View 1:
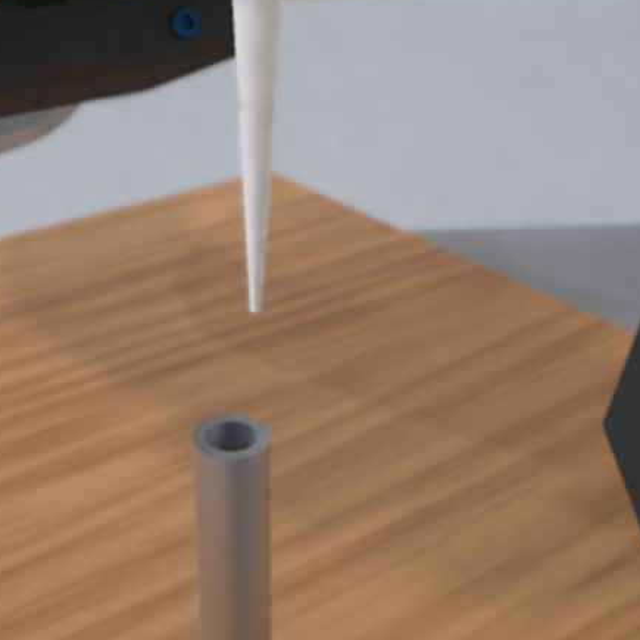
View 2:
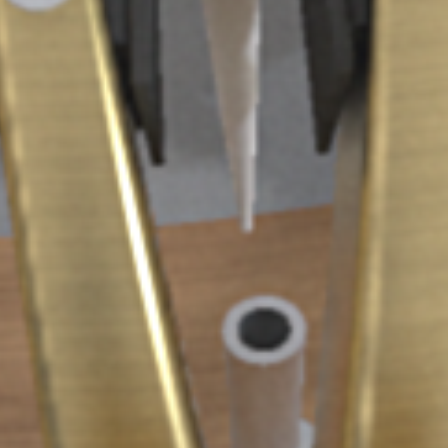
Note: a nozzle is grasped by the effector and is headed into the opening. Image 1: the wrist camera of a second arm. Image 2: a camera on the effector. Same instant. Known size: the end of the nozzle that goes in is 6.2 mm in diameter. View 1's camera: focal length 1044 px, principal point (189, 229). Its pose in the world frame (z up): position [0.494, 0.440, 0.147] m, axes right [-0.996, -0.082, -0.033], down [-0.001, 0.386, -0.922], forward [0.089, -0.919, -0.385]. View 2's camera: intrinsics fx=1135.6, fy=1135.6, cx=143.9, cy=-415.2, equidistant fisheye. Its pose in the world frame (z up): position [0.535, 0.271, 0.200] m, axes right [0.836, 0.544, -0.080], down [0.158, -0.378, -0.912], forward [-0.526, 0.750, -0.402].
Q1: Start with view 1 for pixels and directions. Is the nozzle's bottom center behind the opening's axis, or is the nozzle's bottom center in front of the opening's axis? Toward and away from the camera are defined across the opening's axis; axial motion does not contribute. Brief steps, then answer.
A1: View 1: bottom at (255, 310), opening at (231, 436)
View 2: bottom at (245, 227), opening at (264, 329)
Let g be the gap along the axis, d the offset away from view 1's camera, and s the offset to the right in view 1
s ≈ 3.1 mm
In view 1 it looks 14.2 mm out along the axis: 0.83 g + 0.56 d - 0.01 s = 14.2
In view 2 it looks 11.7 mm out along the axis: 0.48 g - 0.78 d + 0.4 s = 11.7
Solving: g = 18.5 mm, d = -2.0 mm
=> in front

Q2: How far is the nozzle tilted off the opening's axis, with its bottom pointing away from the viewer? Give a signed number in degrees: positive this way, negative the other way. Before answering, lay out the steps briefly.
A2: If it were straight, the nozzle would be seen about 63° from end-on
It's seen about 63° from end-on
Its rear end leans 63 - 63 = 0°
=> 0

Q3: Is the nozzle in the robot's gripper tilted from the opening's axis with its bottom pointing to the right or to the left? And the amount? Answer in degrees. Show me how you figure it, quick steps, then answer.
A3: Bottom at (255, 310)
30 mm back along its center line: (256, 52)
If it were straight, that would be at (253, 52)
The difference has a component of 3.6 px to the right
At about 9.63 px/mm, that's 3.6 / 9.63 = 0.4 mm
Its rear end leans asin(0.4 / 30) = 1° that way, so its bottom points to the left
=> 1° left

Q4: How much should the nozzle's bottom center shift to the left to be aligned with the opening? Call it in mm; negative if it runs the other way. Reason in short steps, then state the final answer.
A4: Bottom at (255, 310), opening at (231, 436)
Gap along the axis ≈ 18.5 mm
Pushed straight in, it lands at (257, 445)
Its miss has a component of 25.5 px to the right
Scale that way ≈ 8.15 px/mm
Offset = 25.5 / 8.15 = 3.1 mm
=> 3.1
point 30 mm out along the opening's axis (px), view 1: (226, 211)
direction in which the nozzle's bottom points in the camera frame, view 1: [0.02, 0.93, 0.38]
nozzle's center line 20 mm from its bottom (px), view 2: (238, 117)
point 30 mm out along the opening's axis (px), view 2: (262, 192)
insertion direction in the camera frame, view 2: [0.08, 0.91, 0.40]
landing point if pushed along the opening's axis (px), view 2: (248, 307)
